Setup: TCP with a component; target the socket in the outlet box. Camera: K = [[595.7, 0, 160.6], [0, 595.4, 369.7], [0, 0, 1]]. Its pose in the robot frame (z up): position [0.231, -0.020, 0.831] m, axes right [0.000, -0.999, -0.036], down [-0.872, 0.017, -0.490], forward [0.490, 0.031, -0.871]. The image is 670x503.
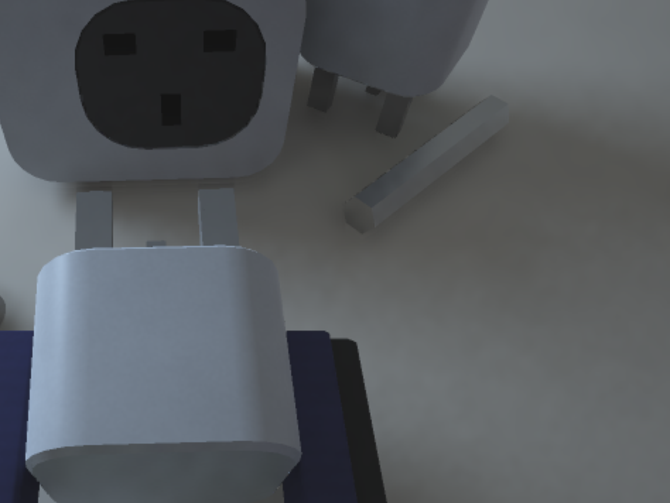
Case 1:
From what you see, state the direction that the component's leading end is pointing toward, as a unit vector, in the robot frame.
[1.00, 0.03, 0.09]

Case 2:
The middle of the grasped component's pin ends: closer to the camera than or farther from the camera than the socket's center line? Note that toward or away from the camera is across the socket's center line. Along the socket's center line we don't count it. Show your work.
Leading end at (155, 228), socket at (170, 82)
Gap along the axis ≈ 44.6 mm
Pushed straight in, it lands at (156, 85)
Its miss has a component of 2.8 px farther from the camera
Scale that way ≈ 3.88 px/mm
Offset = 2.8 / 3.88 = 0.7 mm
Final answer: Farther

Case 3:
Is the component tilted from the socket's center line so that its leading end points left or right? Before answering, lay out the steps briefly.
Leading end at (155, 228)
50 mm back along its center line: (163, 476)
If it were straight, that would be at (154, 468)
The difference has a component of 8.8 px right
At about 6.23 px/mm, that's 8.8 / 6.23 = 1.4 mm
Its rear end leans asin(1.4 / 50) = 2° that way, so its leading end points left
Final answer: Left

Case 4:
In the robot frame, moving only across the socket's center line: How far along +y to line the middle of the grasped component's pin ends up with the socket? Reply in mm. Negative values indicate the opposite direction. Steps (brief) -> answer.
Move right ≈ 3.3 mm, along [0.00, -1.00, -0.03]
Move farther from the camera ≈ -0.7 mm, along [0.00, 0.03, -1.00]
y: 3.3 × -1.0 + -0.7 × 0.03 = -3.3 mm
Final answer: -3.3

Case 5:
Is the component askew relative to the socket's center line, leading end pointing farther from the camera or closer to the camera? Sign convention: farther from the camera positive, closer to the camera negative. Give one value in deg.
-5

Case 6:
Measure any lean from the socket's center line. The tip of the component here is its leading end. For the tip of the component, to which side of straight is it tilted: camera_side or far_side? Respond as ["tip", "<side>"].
["tip", "camera_side"]

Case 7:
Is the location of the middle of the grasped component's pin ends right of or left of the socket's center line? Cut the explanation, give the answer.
Left

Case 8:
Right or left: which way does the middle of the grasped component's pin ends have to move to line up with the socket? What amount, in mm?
3.3 mm right

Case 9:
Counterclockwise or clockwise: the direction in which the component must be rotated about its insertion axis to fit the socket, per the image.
counterclockwise

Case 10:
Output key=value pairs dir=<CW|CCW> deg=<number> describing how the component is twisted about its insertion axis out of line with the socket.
dir=CW deg=2

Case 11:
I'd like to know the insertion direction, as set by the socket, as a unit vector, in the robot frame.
[1.00, 0.00, 0.00]

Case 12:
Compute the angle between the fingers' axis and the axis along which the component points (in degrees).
5

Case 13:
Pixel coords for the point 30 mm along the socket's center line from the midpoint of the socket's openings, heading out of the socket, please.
(171, 173)
